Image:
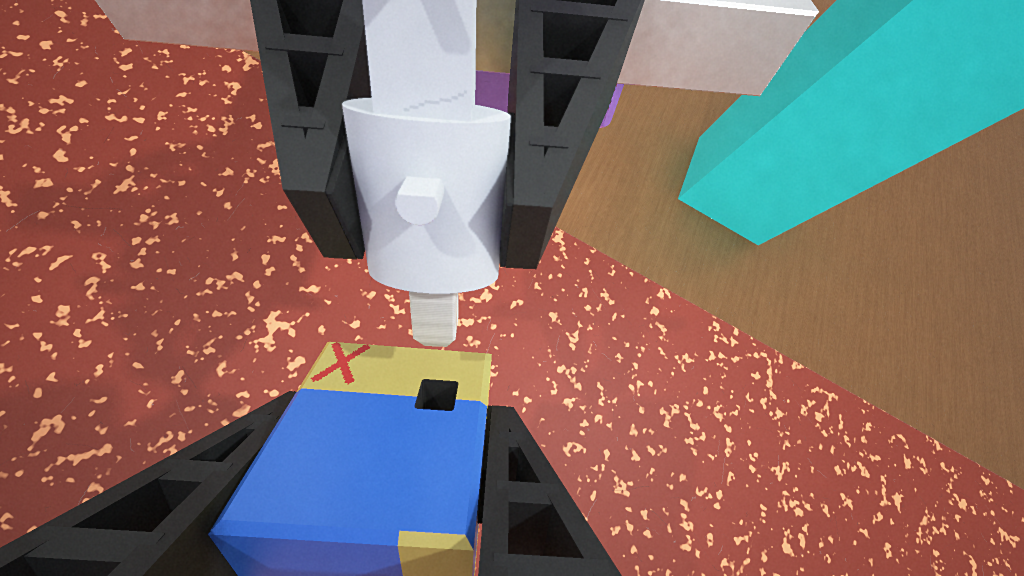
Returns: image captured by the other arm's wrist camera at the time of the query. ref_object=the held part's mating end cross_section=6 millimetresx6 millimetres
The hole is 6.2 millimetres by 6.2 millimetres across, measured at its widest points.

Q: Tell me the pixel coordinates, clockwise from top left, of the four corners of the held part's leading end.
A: [426, 329], [450, 330], [447, 346], [423, 345]

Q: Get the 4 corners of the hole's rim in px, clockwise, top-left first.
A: [422, 378], [459, 381], [453, 411], [413, 408]

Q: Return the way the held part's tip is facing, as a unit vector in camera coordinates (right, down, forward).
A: [-0.08, 0.80, 0.59]

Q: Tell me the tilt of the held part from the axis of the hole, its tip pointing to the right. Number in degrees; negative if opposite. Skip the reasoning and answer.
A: 0

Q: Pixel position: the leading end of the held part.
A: [437, 338]

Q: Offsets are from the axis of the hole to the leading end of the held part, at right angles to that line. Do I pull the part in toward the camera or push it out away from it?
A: Pull it in toward the camera, 1.7 mm.

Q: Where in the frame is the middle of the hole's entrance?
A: [437, 394]

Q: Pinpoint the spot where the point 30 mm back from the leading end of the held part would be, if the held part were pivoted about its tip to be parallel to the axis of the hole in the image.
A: [430, 127]

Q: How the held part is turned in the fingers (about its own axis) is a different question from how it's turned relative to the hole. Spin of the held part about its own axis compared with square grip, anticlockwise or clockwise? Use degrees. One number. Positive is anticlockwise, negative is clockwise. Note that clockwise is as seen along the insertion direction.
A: 0

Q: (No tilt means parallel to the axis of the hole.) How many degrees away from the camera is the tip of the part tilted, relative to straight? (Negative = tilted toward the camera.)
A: 3°

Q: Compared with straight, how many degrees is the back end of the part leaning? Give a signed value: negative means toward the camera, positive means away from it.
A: -3°

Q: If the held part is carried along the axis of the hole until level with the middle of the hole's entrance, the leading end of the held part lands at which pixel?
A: [438, 386]

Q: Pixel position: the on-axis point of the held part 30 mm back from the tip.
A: [429, 130]

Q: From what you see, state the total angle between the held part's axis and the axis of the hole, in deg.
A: 3 degrees
